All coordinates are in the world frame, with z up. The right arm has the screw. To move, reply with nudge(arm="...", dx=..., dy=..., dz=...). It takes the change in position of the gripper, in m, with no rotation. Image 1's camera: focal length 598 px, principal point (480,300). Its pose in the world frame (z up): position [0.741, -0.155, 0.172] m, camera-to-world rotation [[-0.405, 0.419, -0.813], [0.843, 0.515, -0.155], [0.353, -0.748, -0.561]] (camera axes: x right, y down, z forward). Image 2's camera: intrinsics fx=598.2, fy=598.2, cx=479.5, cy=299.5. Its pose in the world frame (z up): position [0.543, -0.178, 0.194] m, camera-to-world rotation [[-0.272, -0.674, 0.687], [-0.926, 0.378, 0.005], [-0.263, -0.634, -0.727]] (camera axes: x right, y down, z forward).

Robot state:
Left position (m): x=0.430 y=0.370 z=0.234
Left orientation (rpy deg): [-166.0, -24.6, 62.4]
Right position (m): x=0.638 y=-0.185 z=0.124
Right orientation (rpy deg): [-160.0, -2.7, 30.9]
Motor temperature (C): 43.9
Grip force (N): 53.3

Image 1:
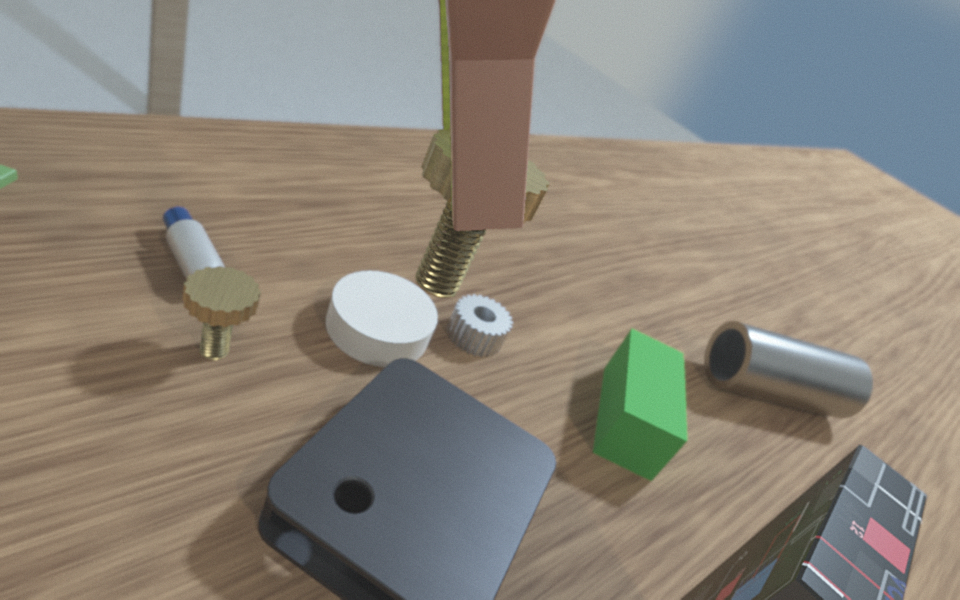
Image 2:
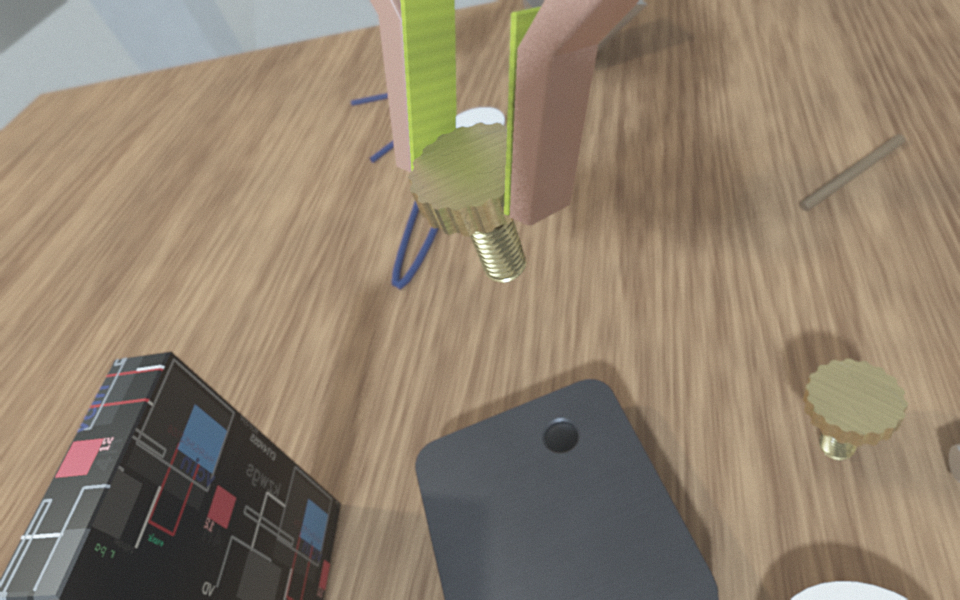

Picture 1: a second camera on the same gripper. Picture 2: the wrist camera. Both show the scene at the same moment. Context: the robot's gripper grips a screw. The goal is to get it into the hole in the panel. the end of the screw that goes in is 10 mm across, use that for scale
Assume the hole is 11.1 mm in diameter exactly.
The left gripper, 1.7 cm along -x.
nudge(arm="left", dx=-0.017, dy=0.000, dz=0.000)
